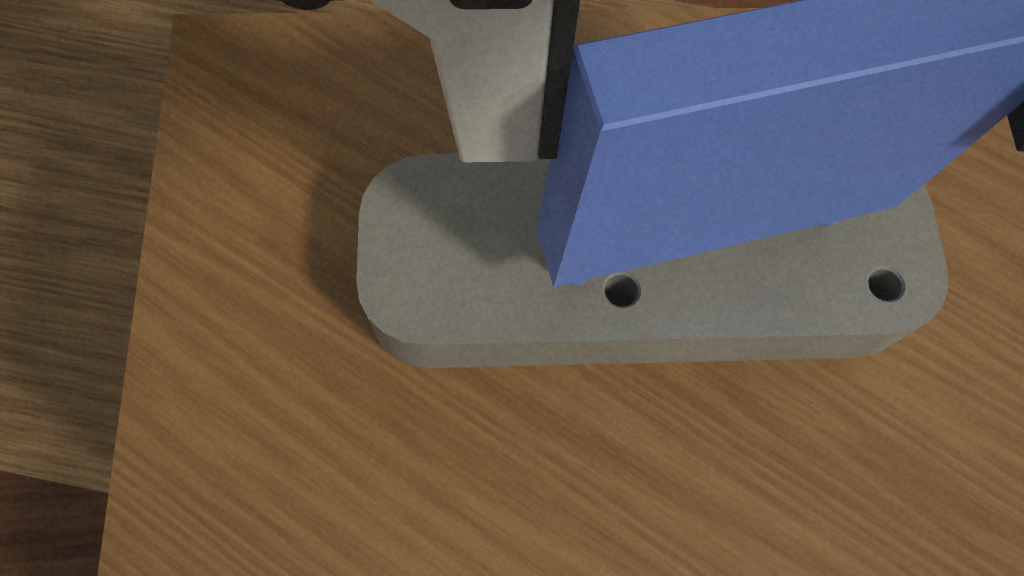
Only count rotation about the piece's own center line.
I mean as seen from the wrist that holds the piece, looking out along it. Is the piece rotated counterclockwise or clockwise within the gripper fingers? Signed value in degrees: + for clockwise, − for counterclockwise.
-13
